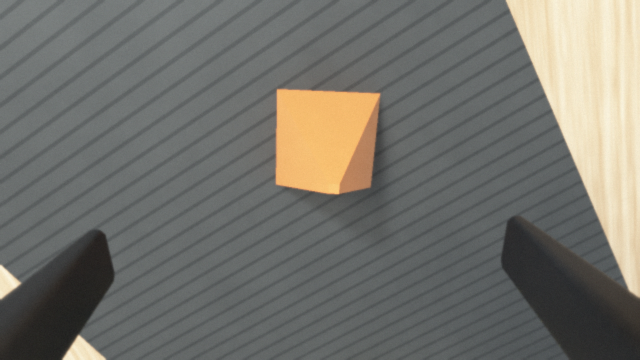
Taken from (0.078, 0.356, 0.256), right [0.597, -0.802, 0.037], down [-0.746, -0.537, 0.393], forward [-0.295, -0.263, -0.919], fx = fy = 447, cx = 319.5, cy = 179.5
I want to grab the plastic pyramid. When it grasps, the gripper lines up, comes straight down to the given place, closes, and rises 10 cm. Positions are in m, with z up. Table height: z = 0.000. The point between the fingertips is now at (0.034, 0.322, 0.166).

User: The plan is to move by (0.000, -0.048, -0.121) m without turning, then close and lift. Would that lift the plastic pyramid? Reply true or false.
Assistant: true

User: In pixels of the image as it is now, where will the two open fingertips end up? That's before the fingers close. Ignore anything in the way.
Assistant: (291, 171) and (470, 166)

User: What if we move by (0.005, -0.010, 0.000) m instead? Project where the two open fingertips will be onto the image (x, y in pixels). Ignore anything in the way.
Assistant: (159, 261) and (547, 247)

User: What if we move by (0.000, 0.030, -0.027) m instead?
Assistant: (48, 145) and (388, 136)
